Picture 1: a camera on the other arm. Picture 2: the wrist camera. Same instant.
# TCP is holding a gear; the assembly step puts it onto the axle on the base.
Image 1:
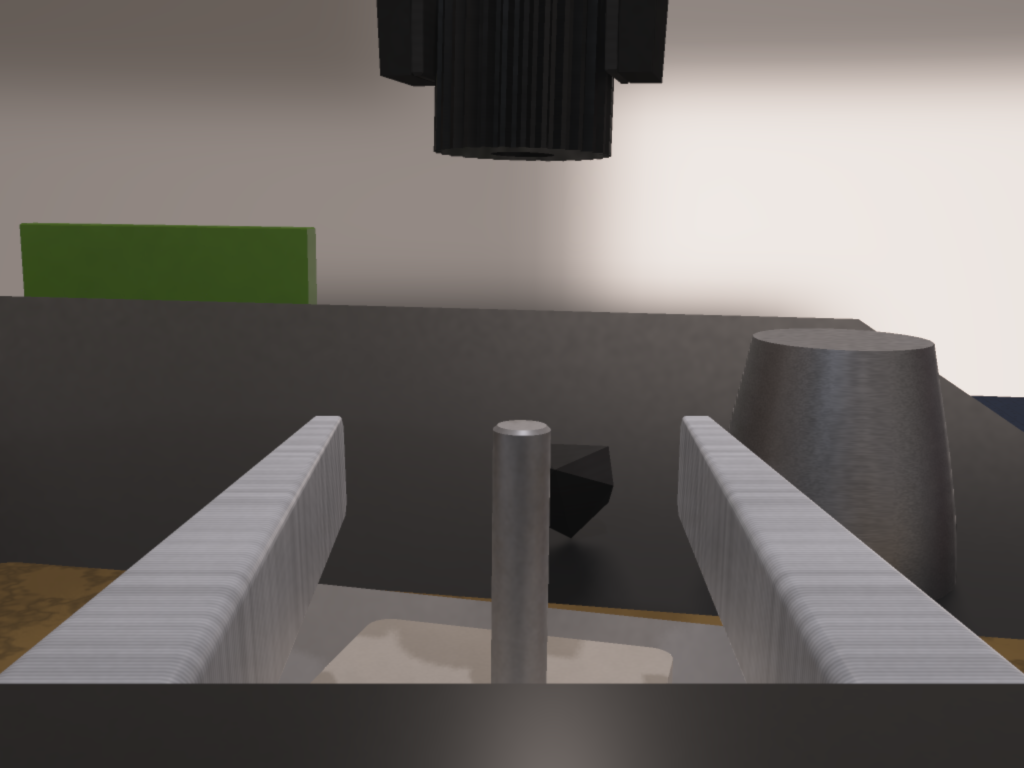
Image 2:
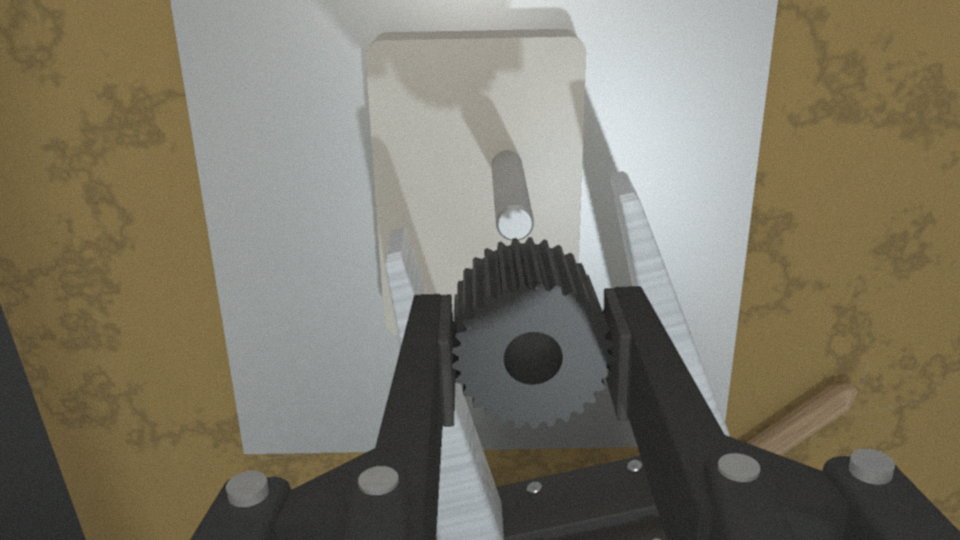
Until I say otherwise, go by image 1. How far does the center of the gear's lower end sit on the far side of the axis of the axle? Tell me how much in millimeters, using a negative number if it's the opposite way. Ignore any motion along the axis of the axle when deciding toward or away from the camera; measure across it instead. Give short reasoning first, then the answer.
Image 1: leading end at [522, 154], axle at [521, 425]
Image 2: leading end at [524, 303], axle at [515, 224]
Let g be the gap along the axis, d the offset away from image 1's camera, and s the offset to the right in image 1
s ≈ -0.5 mm
In image 1 it looks 41.9 mm out along the axis: 0.98 g + 0.21 d = 41.9
In image 2 it looks 15.6 mm out along the axis: 0.35 g - 0.93 d - 0.1 s = 15.6
Solving: g = 42.9 mm, d = -0.6 mm
Answer: -0.6
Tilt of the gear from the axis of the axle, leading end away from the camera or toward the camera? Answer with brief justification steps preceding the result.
If it were straight, the gear would be seen about 92° from end-on
It's seen about 94° from end-on
Its tail end leans 94 - 92 = 2° away from the camera, so its leading end points toward the camera
Answer: Toward
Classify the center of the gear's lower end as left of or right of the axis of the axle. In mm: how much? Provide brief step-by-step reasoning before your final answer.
Leading end at [522, 154], axle at [521, 425]
Gap along the axis ≈ 43.0 mm
Pushed straight on, it lands at [519, 425]
Its miss has a component of 2.8 px left
Scale that way ≈ 6.17 px/mm
Offset = 2.8 / 6.17 = 0.5 mm
Answer: Left, 0.5 mm
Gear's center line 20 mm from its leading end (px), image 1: [526, 21]
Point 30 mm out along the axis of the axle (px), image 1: [524, 238]
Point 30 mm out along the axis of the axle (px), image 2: [522, 273]
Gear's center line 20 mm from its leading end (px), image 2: [531, 349]
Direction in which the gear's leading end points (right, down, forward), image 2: [-0.01, -0.36, 0.93]
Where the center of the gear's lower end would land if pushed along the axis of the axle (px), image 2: [513, 226]
